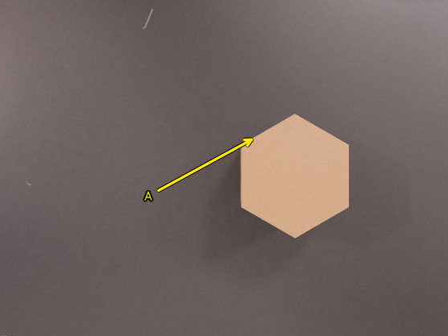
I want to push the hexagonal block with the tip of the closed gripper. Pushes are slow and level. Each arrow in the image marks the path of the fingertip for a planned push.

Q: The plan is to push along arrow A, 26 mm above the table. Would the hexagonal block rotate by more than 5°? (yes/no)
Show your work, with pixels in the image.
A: The push goes from (158, 190) to (251, 139).
In the image, it goes mostly right.
The center of mass is at (289, 175).
The push's line passes above the center of mass.
Pushing right, above the center of mass, turns it clockwise.
Answer: yes
